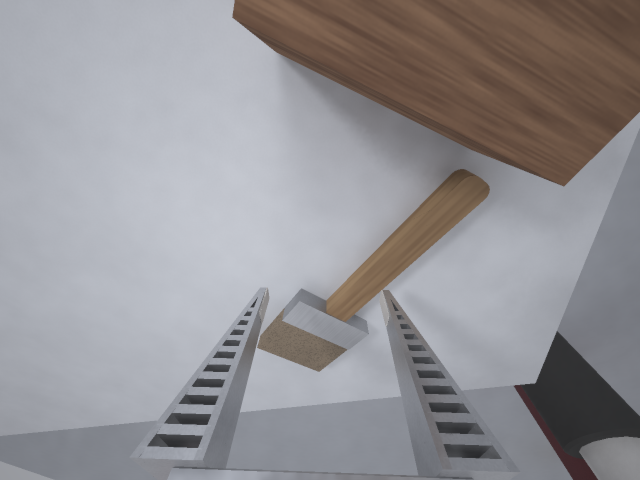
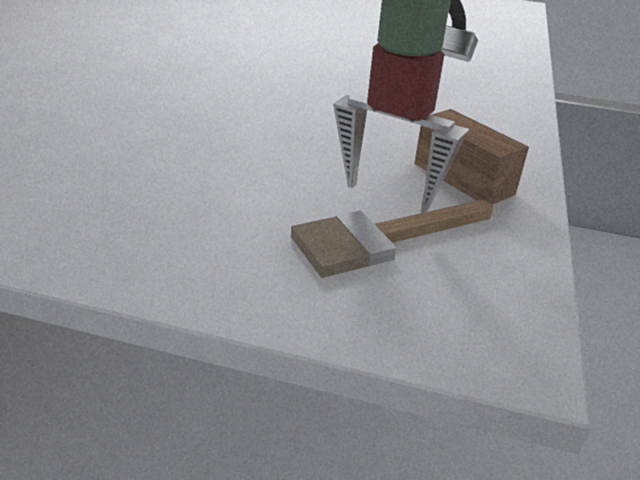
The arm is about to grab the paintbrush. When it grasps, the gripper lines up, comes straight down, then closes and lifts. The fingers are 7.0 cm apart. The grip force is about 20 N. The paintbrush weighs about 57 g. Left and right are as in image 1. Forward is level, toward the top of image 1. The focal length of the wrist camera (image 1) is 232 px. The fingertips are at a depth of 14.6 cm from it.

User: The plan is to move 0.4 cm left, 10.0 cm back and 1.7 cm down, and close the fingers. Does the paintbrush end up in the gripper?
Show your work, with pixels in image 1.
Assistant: Open fingertips: [281, 357] and [356, 359]
Their height above the table: 0.6 cm
Way in: clear.
The fingers overlap it by 0.6 cm from their tips.
They meet a corner or a slope.
That's too steep for friction to hold.
Answer: No.
